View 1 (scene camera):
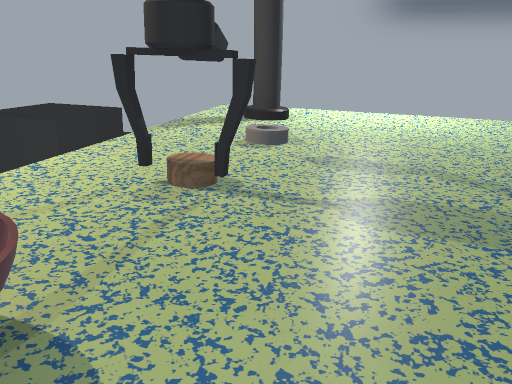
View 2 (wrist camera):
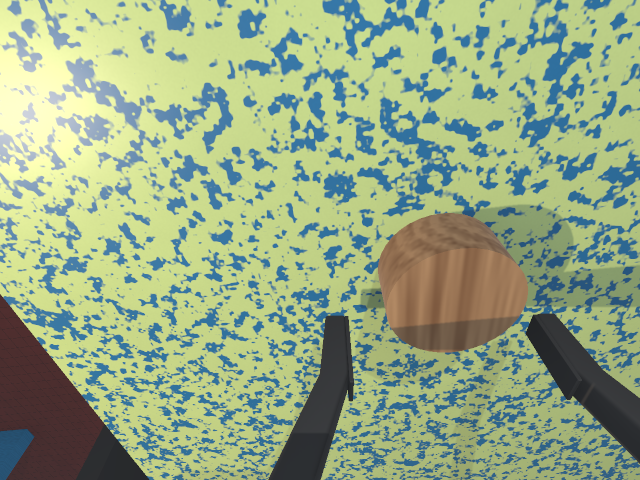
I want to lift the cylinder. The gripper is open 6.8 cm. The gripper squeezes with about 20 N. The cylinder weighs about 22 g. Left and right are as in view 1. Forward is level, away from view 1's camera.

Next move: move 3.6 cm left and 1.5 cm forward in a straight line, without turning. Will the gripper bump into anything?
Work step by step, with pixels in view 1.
Path of the gripper's tip: (182, 169) to (146, 164)
Height above the table: 1.4 cm to 1.4 cm
After 1.3 cm, a finger hits the cylinder at (205, 162).
Answer: Yes.
